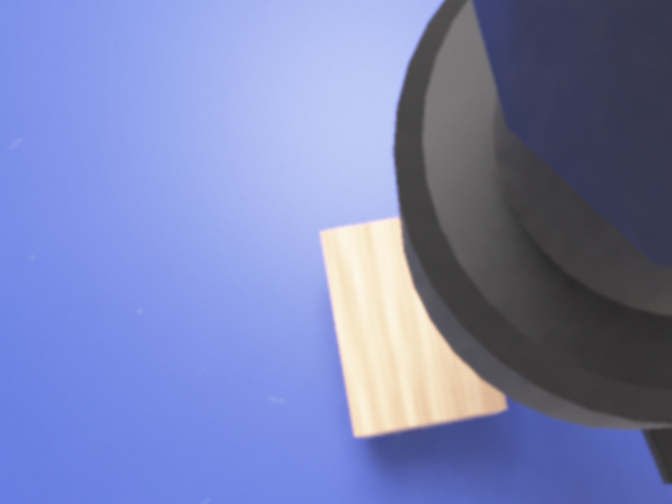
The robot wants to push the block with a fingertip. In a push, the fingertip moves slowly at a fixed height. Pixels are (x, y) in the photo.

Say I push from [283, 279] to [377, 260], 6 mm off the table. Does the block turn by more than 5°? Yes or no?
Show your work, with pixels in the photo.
In the photo, it goes mostly right.
The center of mass is at [412, 327]. Projected to the push's height, it's at [413, 332].
The push's line passes above the center of mass.
Pushing right, above the center of mass, turns it clockwise.
Answer: Yes
